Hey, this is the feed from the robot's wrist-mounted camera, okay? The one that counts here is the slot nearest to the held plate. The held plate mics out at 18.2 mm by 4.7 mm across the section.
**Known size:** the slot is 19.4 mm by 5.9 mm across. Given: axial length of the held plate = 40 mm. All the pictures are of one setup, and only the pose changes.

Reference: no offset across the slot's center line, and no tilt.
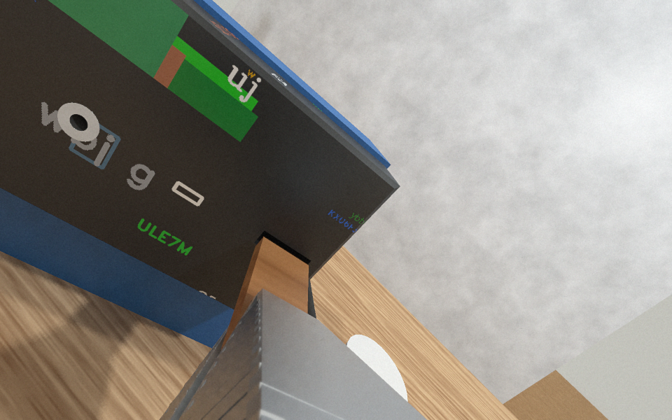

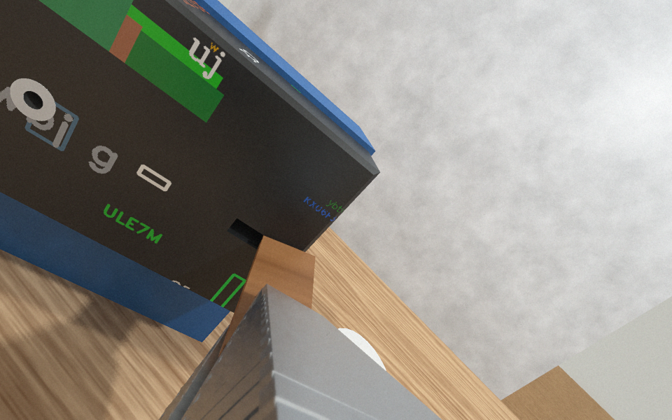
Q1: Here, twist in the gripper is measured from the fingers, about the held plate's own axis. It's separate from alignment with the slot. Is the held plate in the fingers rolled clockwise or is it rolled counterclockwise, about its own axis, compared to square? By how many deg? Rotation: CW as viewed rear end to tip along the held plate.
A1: counterclockwise, 13 deg

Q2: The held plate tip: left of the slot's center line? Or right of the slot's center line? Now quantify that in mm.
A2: right, 9.9 mm

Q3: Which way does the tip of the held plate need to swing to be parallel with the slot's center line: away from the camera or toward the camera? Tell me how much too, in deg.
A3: away, 3 deg

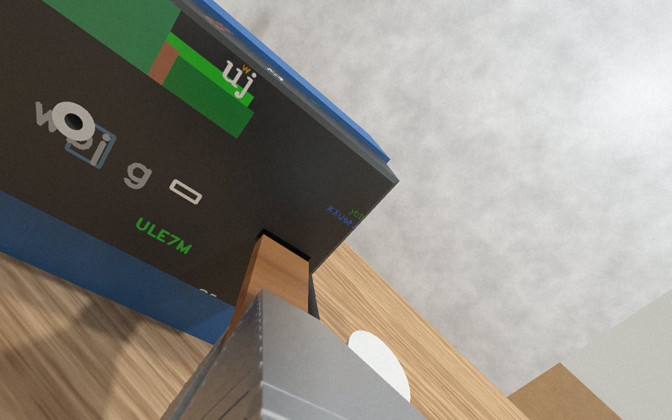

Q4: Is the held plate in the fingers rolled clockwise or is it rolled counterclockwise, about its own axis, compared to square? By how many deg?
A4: 0 deg

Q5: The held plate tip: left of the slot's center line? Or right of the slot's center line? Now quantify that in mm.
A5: right, 0.1 mm

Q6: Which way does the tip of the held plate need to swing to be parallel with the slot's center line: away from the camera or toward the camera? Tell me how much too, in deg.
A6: away, 1 deg

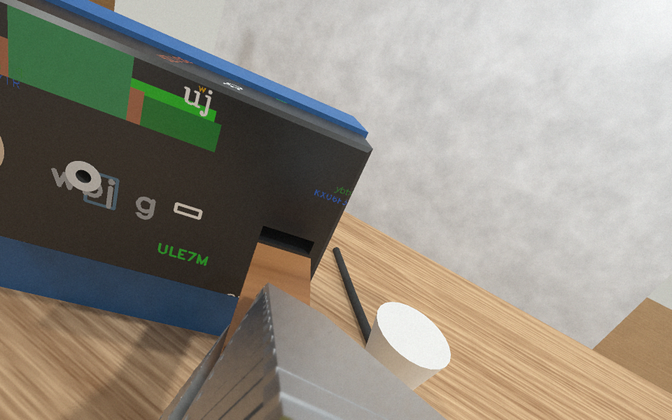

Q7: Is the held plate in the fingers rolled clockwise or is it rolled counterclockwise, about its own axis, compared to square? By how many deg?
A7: counterclockwise, 17 deg

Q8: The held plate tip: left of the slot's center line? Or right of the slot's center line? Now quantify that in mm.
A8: left, 0.6 mm

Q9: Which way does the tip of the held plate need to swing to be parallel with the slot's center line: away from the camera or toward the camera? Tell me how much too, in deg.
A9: 0 deg

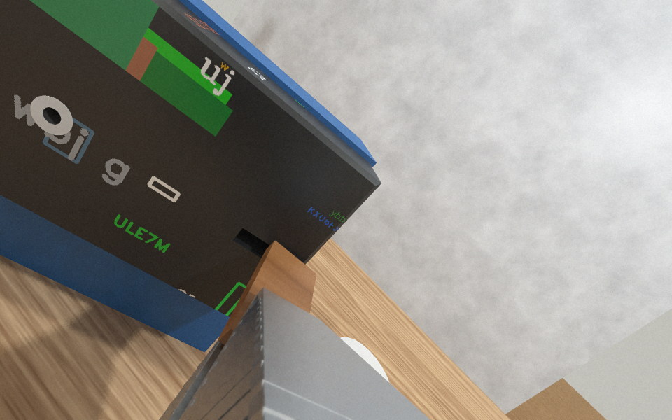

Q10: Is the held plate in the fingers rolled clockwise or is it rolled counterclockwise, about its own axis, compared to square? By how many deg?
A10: clockwise, 3 deg

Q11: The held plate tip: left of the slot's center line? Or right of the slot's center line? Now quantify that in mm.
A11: right, 10.1 mm

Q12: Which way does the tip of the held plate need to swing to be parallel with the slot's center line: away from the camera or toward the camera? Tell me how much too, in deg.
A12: toward, 2 deg

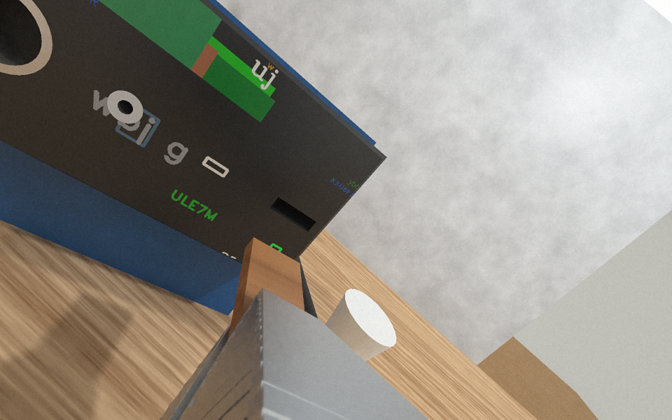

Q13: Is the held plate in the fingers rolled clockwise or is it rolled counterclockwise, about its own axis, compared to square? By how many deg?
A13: 0 deg

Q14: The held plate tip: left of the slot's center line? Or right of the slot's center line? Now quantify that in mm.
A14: left, 7.7 mm

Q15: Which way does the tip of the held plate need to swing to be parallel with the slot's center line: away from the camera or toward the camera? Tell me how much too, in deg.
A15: 0 deg

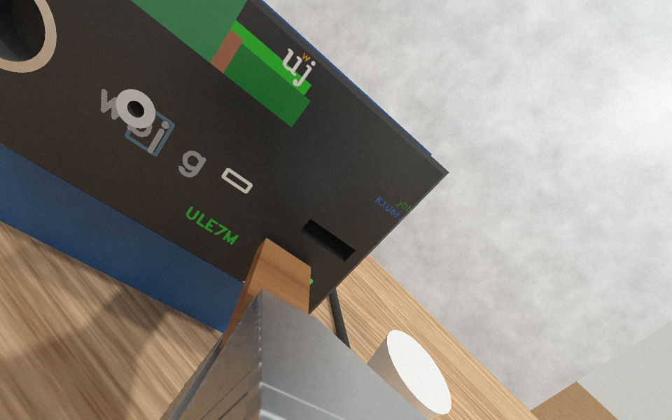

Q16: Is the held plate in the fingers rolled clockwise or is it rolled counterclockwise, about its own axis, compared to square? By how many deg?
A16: 0 deg

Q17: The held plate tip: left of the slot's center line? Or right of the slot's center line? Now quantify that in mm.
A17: left, 13.8 mm

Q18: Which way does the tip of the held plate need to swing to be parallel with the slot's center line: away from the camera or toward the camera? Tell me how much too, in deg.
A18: 0 deg

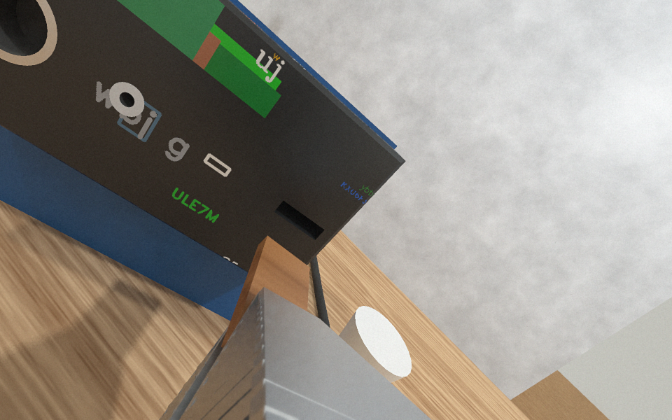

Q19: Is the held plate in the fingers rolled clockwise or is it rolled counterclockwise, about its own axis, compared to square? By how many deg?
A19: clockwise, 4 deg

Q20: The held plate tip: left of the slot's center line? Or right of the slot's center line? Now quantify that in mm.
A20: left, 3.2 mm

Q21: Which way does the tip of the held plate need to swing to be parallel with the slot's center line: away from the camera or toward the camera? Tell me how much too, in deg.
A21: 0 deg
